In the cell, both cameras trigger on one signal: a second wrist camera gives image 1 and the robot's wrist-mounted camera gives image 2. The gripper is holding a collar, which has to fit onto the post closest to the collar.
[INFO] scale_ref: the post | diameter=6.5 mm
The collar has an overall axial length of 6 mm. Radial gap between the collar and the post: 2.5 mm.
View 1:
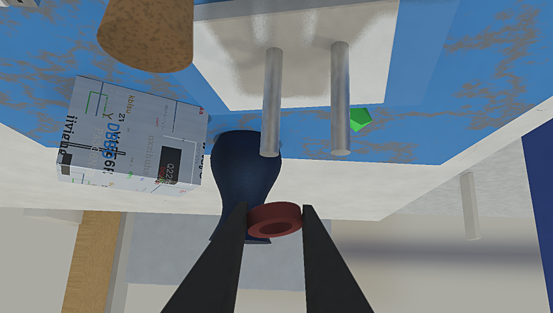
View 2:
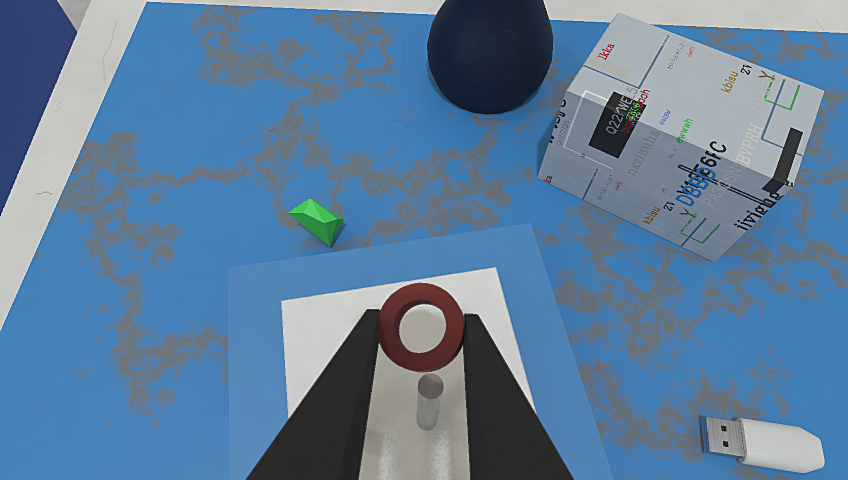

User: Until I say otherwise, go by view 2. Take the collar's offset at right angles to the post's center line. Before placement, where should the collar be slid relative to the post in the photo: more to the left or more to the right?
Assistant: It should be slid more to the right.
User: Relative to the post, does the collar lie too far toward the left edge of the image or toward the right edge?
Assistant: It lies too far toward the left edge.
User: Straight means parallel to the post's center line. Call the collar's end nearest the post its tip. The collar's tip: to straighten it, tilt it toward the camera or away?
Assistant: Toward, by 13.5°.
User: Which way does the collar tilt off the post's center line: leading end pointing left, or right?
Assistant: Right
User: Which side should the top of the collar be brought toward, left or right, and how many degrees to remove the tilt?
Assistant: Right, 10.1°
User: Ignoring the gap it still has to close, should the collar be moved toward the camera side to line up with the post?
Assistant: Yes
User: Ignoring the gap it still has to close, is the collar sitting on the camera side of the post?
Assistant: No
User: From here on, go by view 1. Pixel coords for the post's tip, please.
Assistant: (269, 154)
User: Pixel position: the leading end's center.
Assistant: (273, 212)
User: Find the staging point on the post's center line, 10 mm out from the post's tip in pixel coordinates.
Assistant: (267, 183)
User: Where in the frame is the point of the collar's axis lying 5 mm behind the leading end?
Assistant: (275, 226)
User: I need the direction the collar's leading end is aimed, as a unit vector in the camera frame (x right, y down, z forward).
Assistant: [-0.15, -0.86, 0.49]
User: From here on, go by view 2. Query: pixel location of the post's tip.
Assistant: (430, 386)
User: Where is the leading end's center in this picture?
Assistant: (424, 329)
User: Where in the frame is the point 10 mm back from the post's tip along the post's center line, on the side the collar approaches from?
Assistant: (432, 374)
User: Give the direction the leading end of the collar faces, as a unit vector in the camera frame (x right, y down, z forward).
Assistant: [0.18, 0.29, 0.94]
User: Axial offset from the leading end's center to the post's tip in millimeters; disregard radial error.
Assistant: 18.5 mm
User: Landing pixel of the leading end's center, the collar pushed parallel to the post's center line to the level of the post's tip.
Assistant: (422, 355)
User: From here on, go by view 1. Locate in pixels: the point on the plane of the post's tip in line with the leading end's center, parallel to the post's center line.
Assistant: (275, 161)
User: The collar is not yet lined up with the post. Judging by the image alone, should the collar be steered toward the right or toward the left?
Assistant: Toward the left
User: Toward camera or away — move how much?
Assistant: 7.8 mm toward the camera.
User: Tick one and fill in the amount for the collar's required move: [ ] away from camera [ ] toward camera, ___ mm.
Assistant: Toward camera, 7.8 mm
